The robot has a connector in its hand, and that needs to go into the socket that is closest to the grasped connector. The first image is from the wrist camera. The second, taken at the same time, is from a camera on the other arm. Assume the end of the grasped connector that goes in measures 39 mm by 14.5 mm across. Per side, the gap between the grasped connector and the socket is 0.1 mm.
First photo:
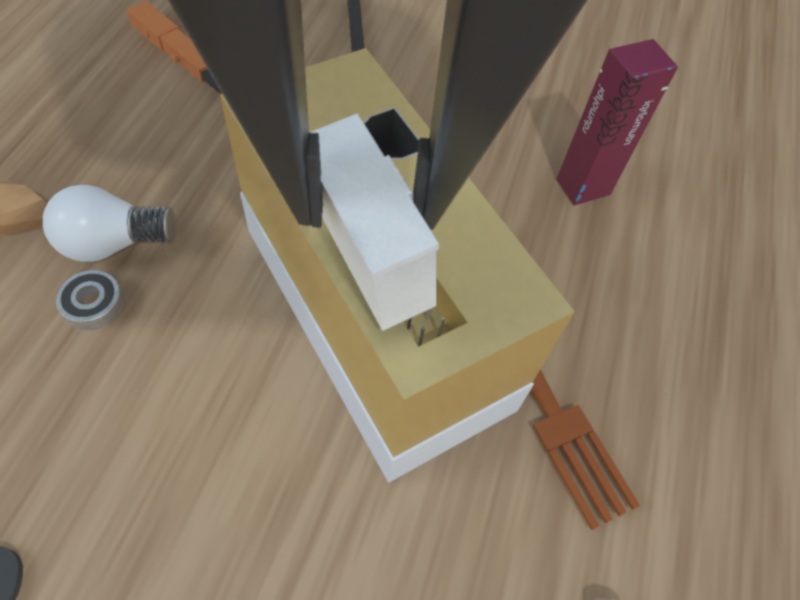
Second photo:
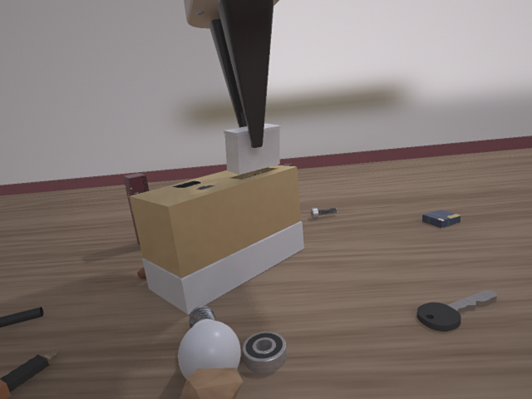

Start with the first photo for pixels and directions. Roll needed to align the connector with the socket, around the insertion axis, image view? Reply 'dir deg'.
ccw 4
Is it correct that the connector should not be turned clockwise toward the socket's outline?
Yes
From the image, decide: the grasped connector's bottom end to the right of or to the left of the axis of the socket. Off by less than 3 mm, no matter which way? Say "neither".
left
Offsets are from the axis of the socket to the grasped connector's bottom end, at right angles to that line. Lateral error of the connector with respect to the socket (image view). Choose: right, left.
Left
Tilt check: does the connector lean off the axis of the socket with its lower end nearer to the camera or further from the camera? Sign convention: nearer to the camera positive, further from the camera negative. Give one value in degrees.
-4
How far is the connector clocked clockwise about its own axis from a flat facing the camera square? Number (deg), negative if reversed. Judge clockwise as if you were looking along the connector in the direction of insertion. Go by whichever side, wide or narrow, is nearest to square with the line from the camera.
-17
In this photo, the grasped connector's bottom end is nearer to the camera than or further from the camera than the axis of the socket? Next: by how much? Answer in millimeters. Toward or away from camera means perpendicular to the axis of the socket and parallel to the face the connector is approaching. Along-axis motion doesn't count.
further, 0.9 mm
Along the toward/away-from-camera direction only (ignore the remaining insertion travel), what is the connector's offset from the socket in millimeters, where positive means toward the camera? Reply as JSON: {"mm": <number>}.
{"mm": -0.9}
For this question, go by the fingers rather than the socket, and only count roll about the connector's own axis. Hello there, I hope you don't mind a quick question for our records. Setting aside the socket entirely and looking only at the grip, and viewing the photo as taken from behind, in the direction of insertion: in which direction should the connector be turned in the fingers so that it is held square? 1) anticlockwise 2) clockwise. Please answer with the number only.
2
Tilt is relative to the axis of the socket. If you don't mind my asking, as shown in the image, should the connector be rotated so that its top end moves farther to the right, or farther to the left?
Its top end should move 6° farther to the right.
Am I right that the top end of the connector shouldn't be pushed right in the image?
No
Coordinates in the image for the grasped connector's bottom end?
(375, 258)
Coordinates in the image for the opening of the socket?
(404, 276)
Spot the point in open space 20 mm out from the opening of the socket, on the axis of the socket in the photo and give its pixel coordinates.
(410, 230)
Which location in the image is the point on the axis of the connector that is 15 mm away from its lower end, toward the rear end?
(370, 224)
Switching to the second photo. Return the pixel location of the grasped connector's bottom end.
(254, 167)
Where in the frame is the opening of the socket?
(254, 173)
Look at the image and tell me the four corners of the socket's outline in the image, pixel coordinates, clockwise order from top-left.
(228, 177), (265, 167), (278, 168), (241, 179)
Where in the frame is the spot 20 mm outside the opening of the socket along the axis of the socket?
(251, 147)
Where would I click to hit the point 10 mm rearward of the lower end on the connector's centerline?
(253, 154)
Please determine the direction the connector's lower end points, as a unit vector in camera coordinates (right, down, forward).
[0.02, 0.93, 0.36]
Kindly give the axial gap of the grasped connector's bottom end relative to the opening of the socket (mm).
5.8 mm
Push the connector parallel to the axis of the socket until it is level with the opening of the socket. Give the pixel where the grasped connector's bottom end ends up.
(255, 175)
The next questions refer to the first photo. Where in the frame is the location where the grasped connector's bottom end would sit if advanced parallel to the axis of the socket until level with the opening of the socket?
(374, 270)
